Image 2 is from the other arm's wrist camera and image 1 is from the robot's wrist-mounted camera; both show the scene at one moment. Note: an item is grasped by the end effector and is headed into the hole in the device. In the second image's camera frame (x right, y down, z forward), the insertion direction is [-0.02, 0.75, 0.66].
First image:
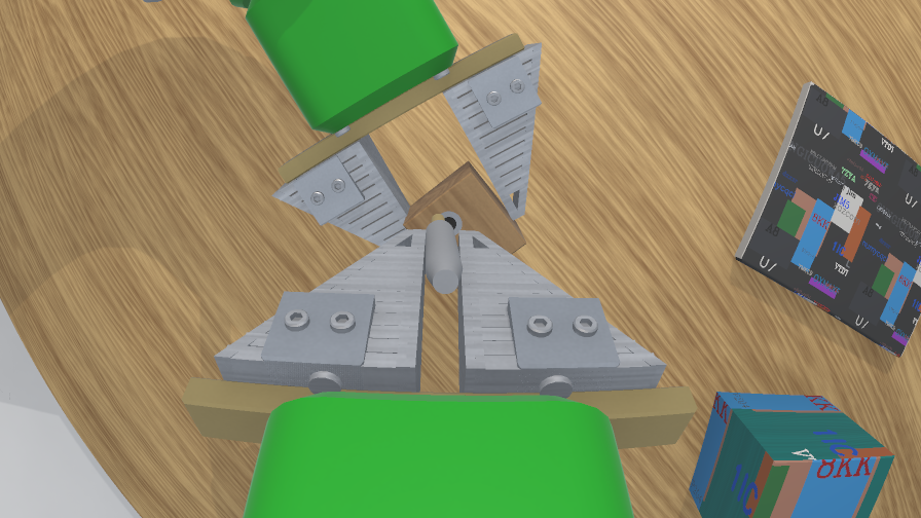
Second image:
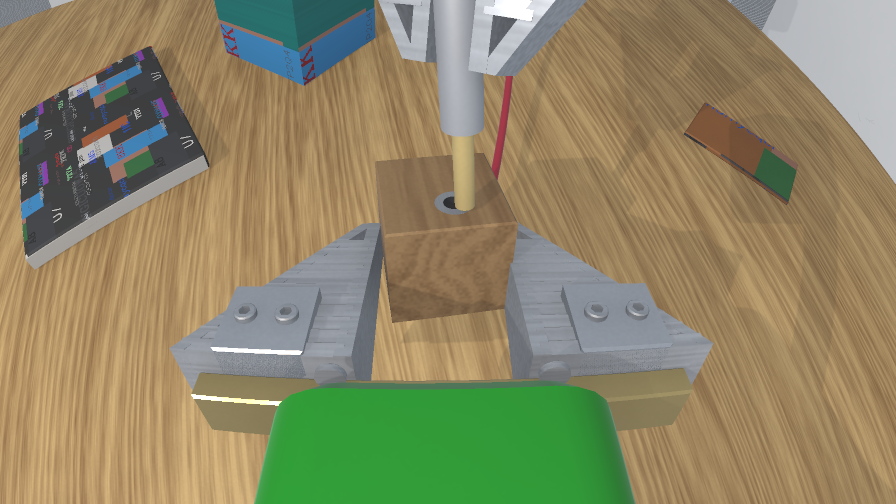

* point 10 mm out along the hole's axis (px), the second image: x=455, y=160
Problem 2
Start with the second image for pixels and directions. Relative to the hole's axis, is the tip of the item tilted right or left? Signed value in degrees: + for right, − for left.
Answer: 4
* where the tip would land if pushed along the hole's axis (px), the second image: x=464, y=211
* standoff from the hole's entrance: 1.1 mm
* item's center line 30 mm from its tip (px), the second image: x=460, y=63
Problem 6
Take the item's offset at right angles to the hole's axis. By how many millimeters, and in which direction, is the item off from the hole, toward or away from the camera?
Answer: 3.0 mm toward the camera
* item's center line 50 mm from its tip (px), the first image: x=444, y=271
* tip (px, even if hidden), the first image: x=438, y=219
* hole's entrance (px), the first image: x=448, y=224
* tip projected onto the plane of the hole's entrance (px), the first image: x=438, y=218
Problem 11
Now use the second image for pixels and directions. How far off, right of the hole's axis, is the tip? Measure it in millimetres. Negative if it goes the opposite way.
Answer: 2.2
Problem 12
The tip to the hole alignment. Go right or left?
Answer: left
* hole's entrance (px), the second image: x=454, y=202
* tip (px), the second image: x=464, y=207
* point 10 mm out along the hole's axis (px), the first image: x=448, y=233
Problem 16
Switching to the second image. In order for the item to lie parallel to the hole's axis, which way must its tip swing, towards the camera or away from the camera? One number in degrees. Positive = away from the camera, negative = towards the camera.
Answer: -1
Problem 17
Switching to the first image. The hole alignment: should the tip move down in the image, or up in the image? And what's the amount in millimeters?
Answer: down, 1.7 mm
